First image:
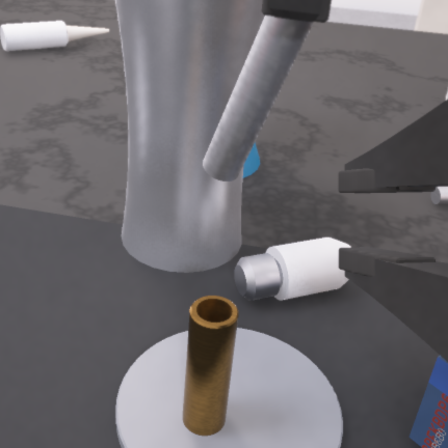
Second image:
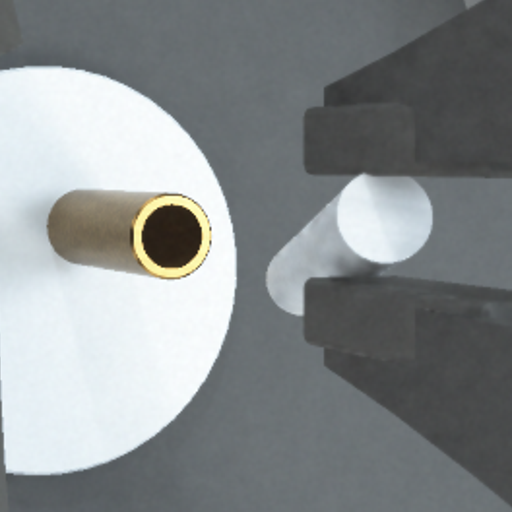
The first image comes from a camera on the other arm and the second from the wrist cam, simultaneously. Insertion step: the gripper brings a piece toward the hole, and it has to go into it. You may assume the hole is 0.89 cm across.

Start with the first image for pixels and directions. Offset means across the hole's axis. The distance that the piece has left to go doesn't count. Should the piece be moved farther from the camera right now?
No
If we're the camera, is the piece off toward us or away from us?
away from us
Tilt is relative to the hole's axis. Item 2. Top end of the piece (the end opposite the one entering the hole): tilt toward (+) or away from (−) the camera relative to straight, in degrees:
12.3°
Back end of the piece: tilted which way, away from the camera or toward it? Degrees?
Toward the camera, 12.3°
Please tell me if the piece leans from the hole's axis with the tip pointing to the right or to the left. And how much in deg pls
15.3 deg left
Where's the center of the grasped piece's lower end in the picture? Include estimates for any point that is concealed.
(220, 168)
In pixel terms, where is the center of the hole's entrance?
(214, 310)
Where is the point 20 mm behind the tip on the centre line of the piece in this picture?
(254, 95)
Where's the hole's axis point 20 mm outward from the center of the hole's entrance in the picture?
(220, 243)
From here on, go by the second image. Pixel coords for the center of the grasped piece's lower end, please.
(302, 279)
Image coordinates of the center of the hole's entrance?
(172, 236)
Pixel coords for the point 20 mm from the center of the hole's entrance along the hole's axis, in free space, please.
(228, 242)
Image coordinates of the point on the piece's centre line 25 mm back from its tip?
(334, 255)
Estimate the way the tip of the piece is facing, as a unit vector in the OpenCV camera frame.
[0.06, 0.17, 0.98]
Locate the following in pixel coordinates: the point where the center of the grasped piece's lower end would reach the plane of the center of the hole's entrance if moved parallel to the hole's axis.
(186, 263)
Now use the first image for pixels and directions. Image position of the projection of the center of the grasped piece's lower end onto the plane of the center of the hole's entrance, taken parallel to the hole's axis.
(208, 299)
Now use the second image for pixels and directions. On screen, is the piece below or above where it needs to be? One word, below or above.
below
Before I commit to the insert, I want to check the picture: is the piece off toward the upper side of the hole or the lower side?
It's off toward the lower side in the picture.
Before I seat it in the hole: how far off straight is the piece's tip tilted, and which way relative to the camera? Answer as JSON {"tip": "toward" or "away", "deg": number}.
{"tip": "away", "deg": 18.2}
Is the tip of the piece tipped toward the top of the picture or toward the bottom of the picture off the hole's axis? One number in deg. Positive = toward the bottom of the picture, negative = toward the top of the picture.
7.3
